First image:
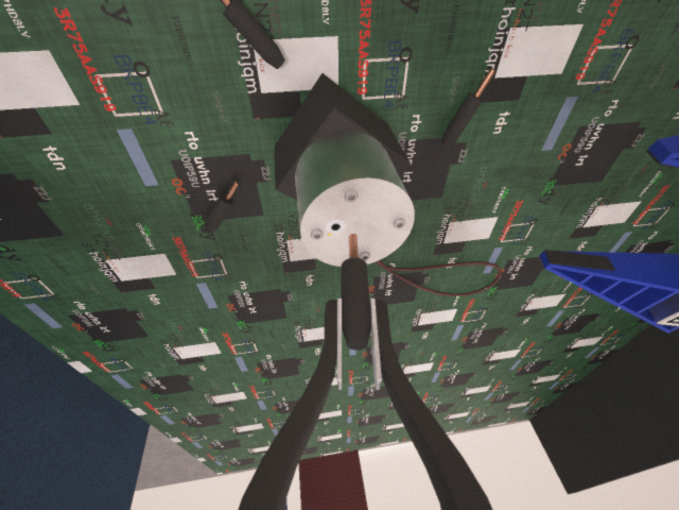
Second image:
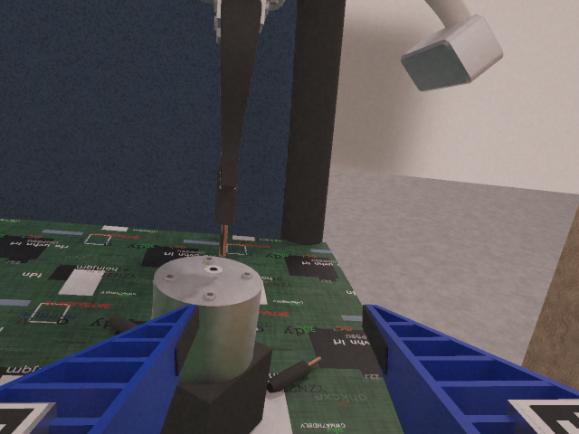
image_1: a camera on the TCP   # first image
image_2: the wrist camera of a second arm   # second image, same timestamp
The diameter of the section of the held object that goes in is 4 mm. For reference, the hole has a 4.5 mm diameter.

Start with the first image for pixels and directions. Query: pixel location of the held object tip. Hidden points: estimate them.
(352, 235)

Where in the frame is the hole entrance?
(335, 227)

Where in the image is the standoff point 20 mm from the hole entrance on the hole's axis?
(342, 256)

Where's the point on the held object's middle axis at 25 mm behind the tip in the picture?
(354, 279)

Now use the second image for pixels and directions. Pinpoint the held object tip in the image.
(222, 255)

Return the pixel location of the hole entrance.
(213, 269)

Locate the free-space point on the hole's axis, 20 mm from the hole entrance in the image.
(216, 235)

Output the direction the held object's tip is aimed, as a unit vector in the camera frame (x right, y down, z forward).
[-0.09, 0.98, 0.17]

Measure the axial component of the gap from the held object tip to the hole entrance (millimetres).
11.3 mm

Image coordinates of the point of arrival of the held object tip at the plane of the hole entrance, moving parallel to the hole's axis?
(220, 274)

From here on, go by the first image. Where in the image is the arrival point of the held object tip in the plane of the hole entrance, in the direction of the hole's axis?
(348, 219)

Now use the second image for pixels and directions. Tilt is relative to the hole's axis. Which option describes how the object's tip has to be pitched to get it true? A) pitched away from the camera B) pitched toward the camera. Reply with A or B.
A

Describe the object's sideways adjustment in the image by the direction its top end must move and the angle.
Right, 2°

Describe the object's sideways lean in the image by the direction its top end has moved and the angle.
Left, 2°

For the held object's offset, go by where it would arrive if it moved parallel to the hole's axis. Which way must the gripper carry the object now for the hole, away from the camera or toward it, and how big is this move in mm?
Away from the camera, 6.2 mm.

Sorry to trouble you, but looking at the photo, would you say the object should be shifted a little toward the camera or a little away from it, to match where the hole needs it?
away

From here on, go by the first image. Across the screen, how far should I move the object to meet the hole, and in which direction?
6.9 mm to the left
